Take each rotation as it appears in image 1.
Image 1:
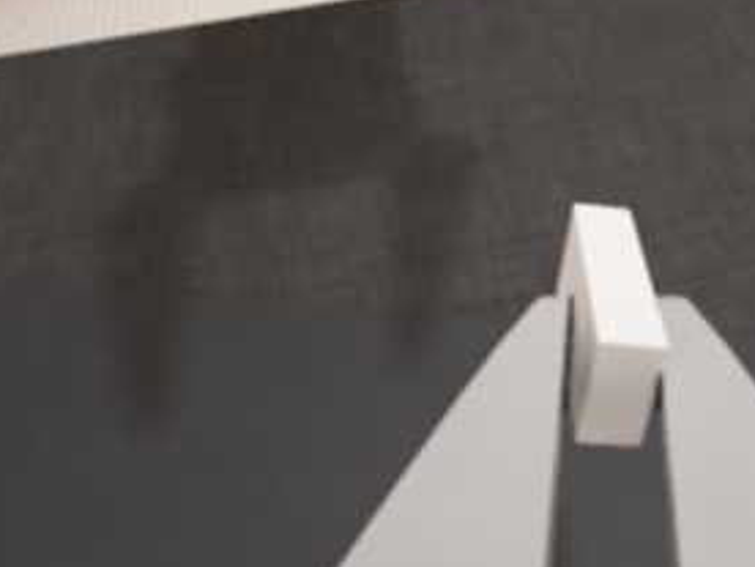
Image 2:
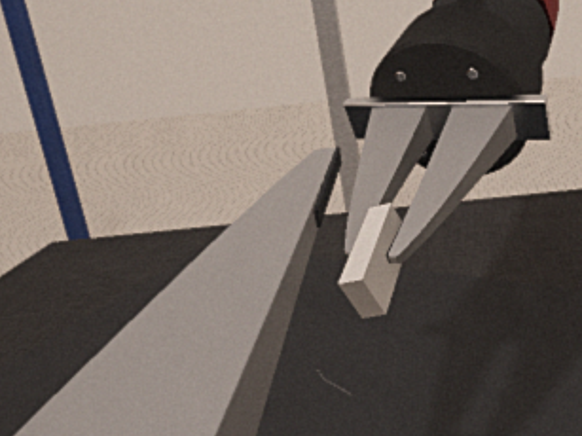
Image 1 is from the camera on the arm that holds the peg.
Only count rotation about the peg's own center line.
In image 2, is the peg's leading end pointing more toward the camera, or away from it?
toward

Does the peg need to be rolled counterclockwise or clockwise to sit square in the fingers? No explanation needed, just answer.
counterclockwise
